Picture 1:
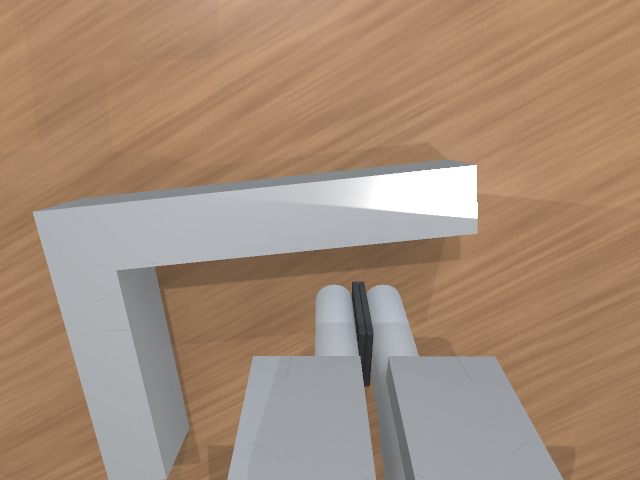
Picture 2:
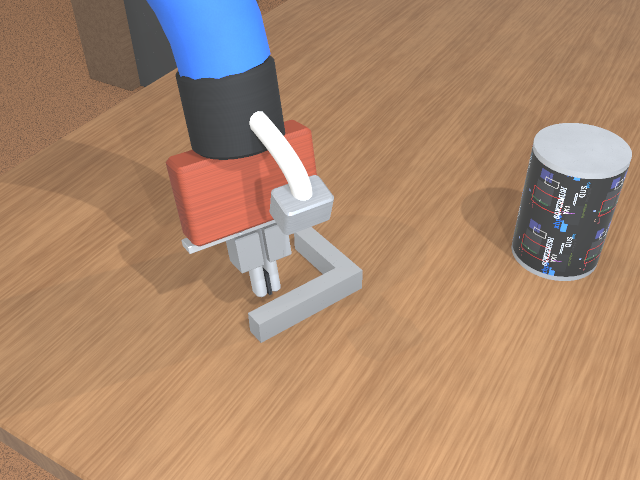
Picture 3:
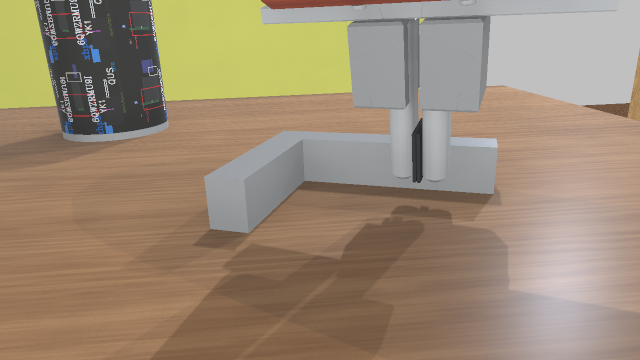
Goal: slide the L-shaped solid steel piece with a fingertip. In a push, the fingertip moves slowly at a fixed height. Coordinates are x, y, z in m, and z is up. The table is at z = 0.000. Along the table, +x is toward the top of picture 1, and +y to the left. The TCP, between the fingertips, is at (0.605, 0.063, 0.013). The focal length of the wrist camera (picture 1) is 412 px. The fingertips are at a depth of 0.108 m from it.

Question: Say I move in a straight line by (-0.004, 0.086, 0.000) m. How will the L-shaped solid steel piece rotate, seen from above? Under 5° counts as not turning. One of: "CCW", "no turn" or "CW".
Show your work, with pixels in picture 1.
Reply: The push goes from (356, 305) to (30, 320).
In picture 1, it goes mostly left.
The center of mass is at (210, 273). Projected to the push's height, it's at (207, 277).
The push's line passes below the center of mass.
Pushing left, below the center of mass, turns it clockwise.
Answer: CW

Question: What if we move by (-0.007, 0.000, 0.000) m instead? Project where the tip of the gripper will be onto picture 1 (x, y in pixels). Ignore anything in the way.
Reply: (356, 329)
